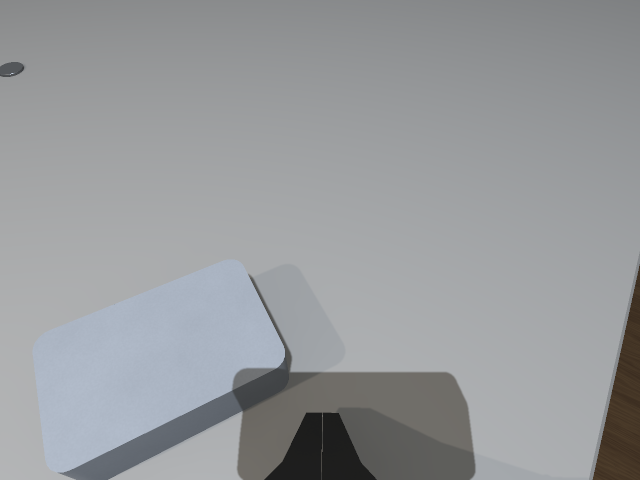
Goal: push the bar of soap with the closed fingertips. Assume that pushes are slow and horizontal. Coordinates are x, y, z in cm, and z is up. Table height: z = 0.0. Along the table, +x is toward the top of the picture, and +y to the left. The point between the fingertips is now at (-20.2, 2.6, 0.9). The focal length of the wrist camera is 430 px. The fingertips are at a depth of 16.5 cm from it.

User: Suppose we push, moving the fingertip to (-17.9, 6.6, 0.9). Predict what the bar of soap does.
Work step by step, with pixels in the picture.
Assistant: The push goes from (322, 425) to (226, 367).
In the picture, it goes mostly left.
The center of mass is at (167, 361). Projected to the push's height, it's at (170, 365).
The push's line passes above the center of mass.
Pushing left, above the center of mass, turns it counterclockwise.
Answer: It slides, and turns counterclockwise by about 15° (seen from above).
